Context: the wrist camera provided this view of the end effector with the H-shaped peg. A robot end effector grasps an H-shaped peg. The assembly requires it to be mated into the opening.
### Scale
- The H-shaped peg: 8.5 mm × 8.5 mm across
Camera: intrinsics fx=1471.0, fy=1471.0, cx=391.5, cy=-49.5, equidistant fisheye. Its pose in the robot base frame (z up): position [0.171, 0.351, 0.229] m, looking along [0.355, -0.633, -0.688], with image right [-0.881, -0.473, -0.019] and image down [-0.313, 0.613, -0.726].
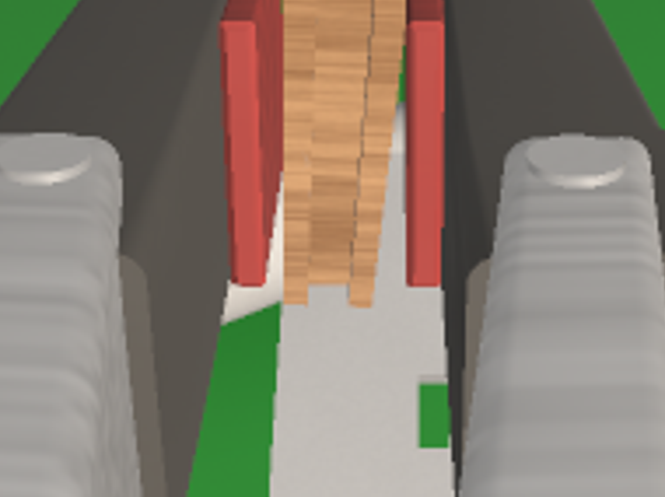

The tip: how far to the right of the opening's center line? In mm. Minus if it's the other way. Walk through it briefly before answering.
Tip at [328, 267], opening at [461, 410]
Gap along the axis ≈ 27.5 mm
Pushed straight in, it lands at [341, 402]
Its miss has a component of 119.4 px to the left
Scale that way ≈ 8.83 px/mm
Offset = 119.4 / 8.83 = 13.5 mm
Answer: -13.5
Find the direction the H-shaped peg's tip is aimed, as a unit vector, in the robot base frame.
[0.14, -0.10, -0.98]
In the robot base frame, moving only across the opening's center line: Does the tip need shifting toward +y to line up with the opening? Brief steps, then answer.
Move to the right ≈ 13.5 mm, along [-0.87, -0.49, 0.00]
Move further from the camera ≈ -1.6 mm, along [0.49, -0.87, 0.00]
y: 13.5 × -0.49 + -1.6 × -0.87 = -5.2 mm
Answer: no
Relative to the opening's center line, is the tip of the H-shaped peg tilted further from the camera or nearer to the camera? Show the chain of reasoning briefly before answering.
If it were straight, the H-shaped peg would be seen about 34° from end-on
It's seen about 25° from end-on
Its tail end leans 34 - 25 = 9° nearer to the camera, so its tip points further from the camera
Answer: further
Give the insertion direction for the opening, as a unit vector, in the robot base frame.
[0.00, 0.00, -1.00]
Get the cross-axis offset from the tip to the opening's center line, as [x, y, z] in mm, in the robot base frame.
[-12.6, -5.2, 0.0]
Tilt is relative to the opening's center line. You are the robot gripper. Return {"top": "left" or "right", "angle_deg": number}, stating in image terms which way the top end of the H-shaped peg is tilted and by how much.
{"top": "right", "angle_deg": 4}
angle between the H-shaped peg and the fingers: 55°
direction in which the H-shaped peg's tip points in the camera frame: [-0.06, 0.61, 0.79]
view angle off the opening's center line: 29°
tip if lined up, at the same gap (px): [466, 277]
